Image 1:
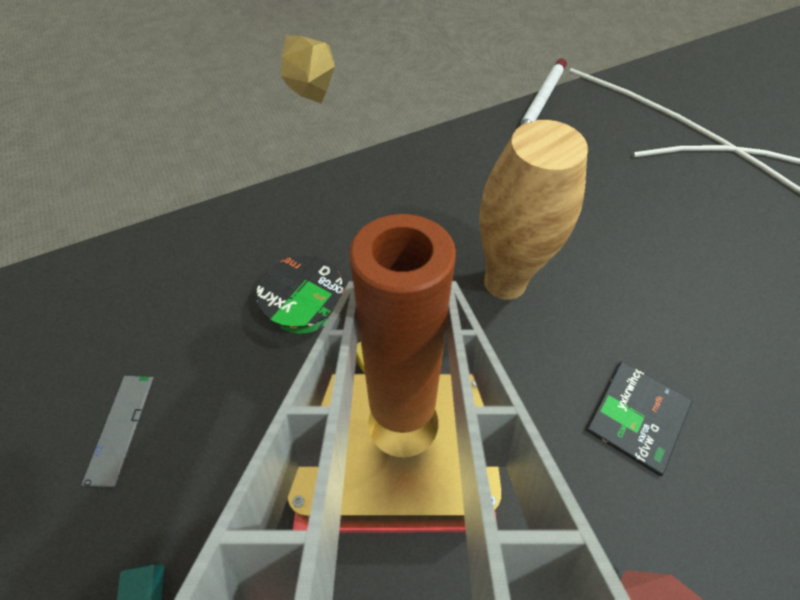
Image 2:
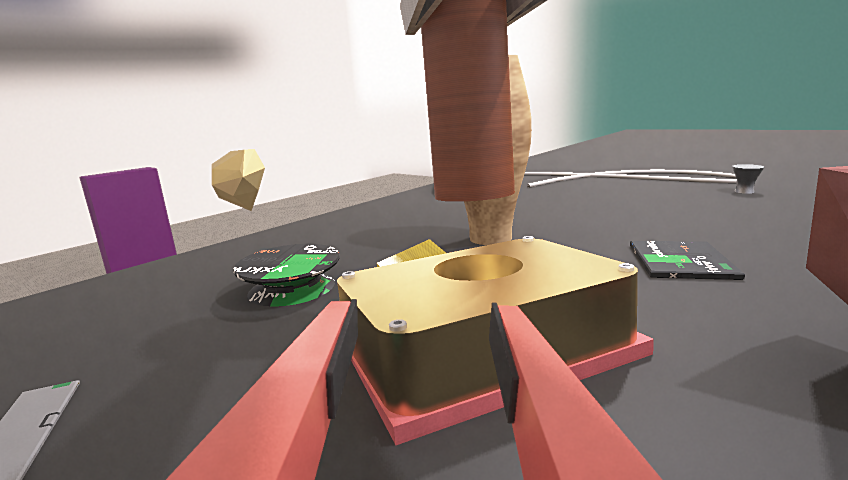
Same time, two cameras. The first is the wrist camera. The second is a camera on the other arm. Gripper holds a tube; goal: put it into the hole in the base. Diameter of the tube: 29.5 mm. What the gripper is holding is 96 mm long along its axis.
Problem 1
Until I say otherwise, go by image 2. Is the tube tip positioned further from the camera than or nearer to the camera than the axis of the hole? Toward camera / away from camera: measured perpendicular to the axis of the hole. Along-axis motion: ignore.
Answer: nearer
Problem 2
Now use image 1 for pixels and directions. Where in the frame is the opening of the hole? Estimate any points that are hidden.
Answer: (403, 422)
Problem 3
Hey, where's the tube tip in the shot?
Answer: (402, 400)
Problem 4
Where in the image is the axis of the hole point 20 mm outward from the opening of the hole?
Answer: (403, 404)
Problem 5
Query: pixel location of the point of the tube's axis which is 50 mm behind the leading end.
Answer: (402, 339)
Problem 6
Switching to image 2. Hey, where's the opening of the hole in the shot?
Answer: (477, 266)
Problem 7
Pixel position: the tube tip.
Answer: (474, 194)
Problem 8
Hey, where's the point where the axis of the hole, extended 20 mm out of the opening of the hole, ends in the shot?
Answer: (474, 215)
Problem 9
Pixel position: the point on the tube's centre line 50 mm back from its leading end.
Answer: (465, 52)
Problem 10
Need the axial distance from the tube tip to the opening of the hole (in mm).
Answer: 28.2 mm
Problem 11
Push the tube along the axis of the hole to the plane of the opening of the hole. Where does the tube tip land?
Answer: (479, 267)
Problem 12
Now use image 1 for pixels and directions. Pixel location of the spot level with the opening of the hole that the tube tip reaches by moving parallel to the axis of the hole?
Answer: (402, 425)
